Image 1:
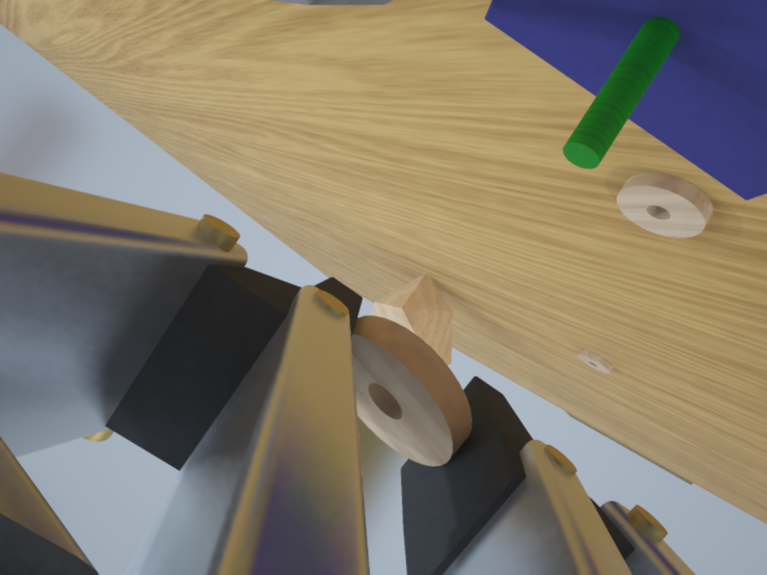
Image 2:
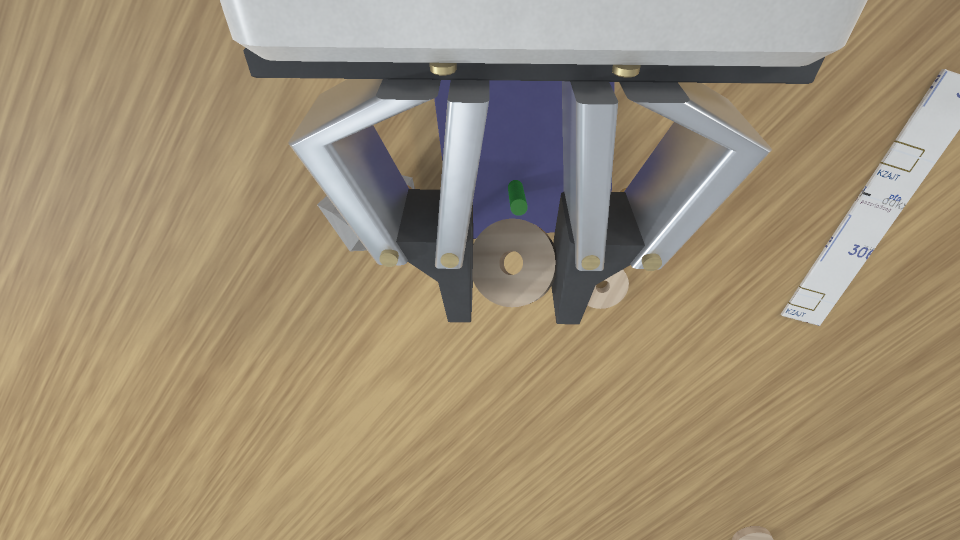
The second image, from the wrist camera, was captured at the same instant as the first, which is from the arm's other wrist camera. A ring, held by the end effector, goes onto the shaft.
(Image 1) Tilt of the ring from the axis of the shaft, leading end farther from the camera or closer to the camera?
farther
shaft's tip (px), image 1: (580, 156)
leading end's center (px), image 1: (405, 380)
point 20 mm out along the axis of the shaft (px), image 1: (521, 248)
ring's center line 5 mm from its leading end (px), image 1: (385, 400)
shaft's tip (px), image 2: (519, 207)
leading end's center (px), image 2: (515, 263)
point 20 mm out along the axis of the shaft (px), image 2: (522, 225)
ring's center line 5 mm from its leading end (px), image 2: (511, 262)
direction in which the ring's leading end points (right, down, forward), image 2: [0.32, 0.00, 0.95]
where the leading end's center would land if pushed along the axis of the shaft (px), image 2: (509, 210)
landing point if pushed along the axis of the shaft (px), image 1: (559, 145)

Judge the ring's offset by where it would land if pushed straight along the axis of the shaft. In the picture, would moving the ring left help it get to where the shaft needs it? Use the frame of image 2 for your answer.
No

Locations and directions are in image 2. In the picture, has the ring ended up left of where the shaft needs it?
Yes
